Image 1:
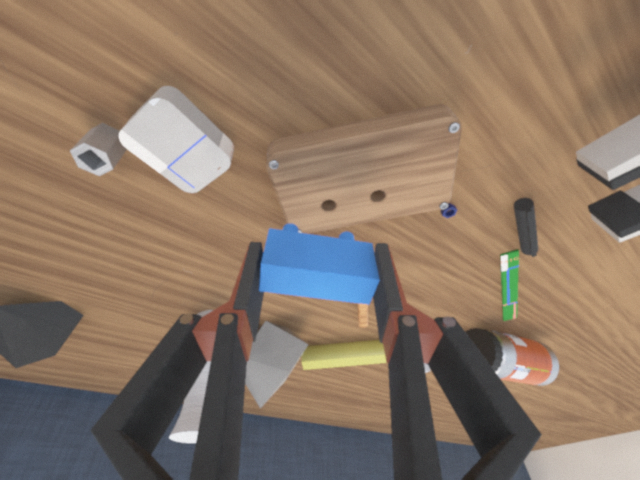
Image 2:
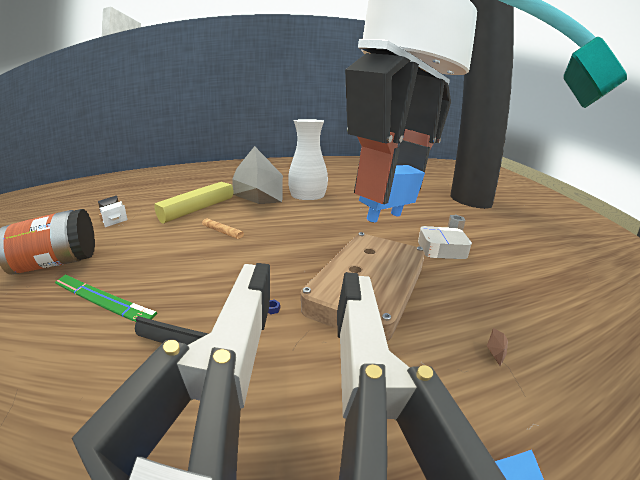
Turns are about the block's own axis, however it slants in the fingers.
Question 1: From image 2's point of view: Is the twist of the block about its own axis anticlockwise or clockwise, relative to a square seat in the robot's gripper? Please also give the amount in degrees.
Clockwise, 9.6 deg
